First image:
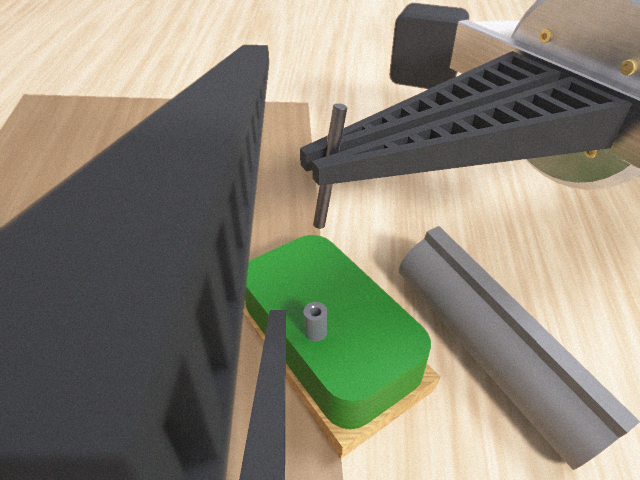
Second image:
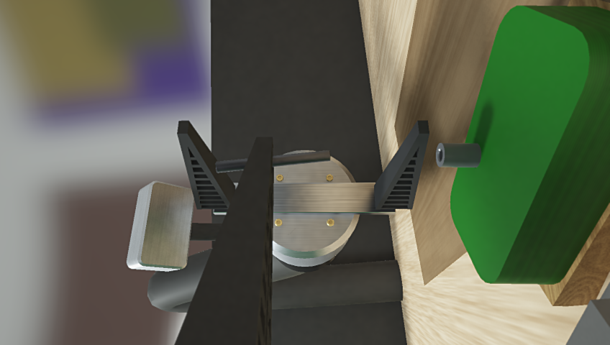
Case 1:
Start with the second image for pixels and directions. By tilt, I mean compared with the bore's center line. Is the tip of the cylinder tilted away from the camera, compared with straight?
Yes
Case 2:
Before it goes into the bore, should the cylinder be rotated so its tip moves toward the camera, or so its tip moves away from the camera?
It should be rotated so its tip moves toward the camera.
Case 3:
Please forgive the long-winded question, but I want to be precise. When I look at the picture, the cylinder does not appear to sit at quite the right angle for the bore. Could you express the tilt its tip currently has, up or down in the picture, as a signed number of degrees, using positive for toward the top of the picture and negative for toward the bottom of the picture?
+7°
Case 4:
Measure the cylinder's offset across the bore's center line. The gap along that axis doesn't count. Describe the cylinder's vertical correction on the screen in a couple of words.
Move it up
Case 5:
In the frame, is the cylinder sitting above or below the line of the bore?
Below
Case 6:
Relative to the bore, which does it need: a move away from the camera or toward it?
away
